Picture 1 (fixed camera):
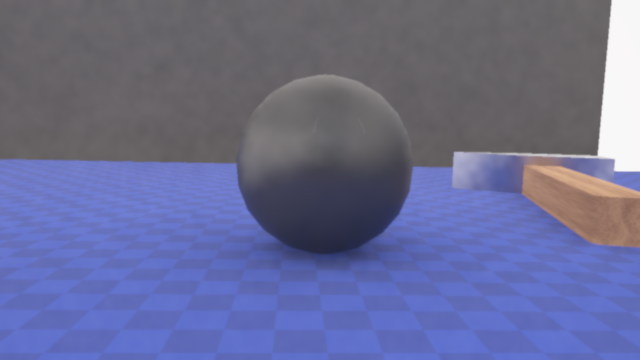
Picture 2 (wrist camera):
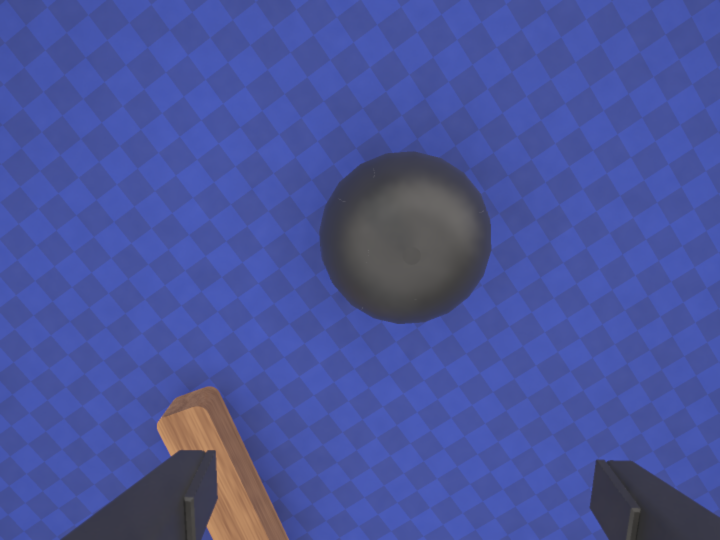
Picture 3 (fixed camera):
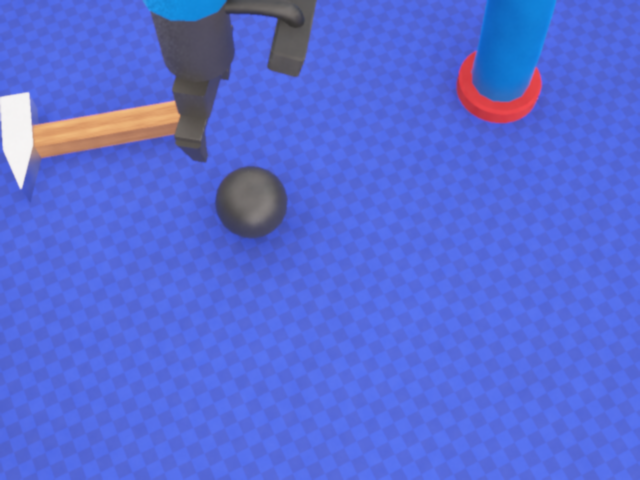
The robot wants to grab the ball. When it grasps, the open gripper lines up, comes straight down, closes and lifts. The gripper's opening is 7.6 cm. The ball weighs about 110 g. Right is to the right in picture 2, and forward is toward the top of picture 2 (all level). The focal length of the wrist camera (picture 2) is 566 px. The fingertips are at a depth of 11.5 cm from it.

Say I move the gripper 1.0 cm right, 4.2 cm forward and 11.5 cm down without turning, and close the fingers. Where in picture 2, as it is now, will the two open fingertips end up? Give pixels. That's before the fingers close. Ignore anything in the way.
(313, 202) and (511, 207)

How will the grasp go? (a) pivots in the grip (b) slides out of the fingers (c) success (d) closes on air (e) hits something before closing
b

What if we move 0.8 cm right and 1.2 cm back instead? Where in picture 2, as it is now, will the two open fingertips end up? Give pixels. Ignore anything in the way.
(260, 526) and (625, 535)
